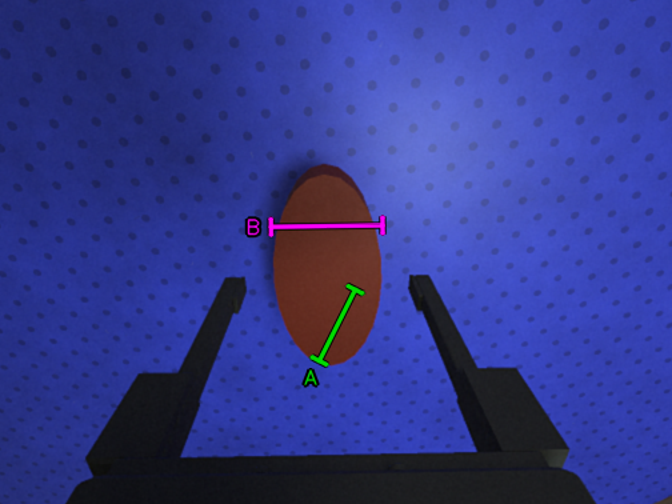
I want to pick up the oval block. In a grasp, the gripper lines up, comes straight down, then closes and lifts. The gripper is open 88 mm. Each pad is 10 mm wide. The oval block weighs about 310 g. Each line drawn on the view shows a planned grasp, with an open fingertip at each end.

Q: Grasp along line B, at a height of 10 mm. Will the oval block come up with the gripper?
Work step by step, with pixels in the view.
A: Open fingertips: (271, 226) and (382, 225)
Way in: clear.
The fingers overlap it by 21 mm from their tips.
Width at the pads: 75 mm
Once gripped, the pads press on it about 10° from head-on.
Weight: about 310 g
Center of mass: (328, 272), 39 mm horizontally from the middle of where it's gripped
The pads can hold that.
Answer: Yes.
